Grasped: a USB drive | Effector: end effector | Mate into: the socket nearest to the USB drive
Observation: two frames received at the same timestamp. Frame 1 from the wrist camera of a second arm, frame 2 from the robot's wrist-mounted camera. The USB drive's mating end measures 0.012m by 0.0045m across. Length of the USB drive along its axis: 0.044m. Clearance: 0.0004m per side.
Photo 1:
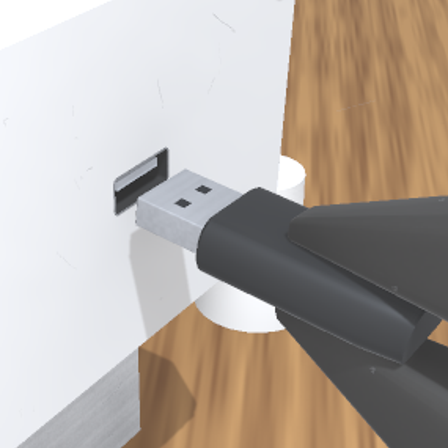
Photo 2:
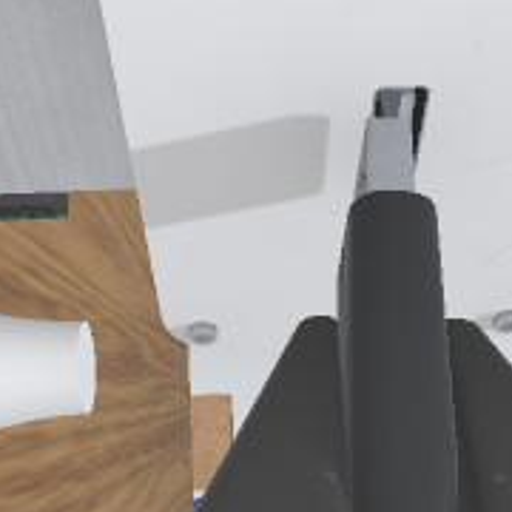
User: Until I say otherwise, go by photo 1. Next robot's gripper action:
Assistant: Tilt the USB drive's rear end 4° toward the top of the picture and 3° toward the viewer, pivoting on its tip. Roll it 2° anticlockwise, as seen from its rear end. Move the USB drive 1.1 mm toward the top of the picture and 1.7 mm toward the viewer. Then slide it straight in.

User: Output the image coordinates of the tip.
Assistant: (159, 196)

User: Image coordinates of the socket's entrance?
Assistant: (141, 181)

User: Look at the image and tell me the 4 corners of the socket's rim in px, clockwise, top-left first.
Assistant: (114, 181), (167, 147), (167, 180), (115, 215)

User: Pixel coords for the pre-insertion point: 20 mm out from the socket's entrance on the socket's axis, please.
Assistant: (258, 221)

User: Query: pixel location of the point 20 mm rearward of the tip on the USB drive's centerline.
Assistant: (275, 248)

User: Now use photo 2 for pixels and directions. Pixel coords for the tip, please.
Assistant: (380, 159)

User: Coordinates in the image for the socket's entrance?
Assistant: (395, 135)

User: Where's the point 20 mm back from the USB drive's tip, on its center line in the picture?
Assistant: (386, 310)

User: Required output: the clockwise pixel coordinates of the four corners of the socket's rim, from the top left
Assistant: (377, 90), (428, 87), (411, 176), (366, 178)

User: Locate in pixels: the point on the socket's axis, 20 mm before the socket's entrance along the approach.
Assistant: (422, 282)

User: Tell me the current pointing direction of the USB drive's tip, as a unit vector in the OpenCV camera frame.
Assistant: [0.06, -0.83, 0.56]

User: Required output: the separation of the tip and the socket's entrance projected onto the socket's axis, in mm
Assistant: 2.7

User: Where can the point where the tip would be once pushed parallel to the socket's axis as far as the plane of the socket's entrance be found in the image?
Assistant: (377, 141)

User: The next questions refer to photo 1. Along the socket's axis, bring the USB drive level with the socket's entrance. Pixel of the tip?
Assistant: (145, 190)
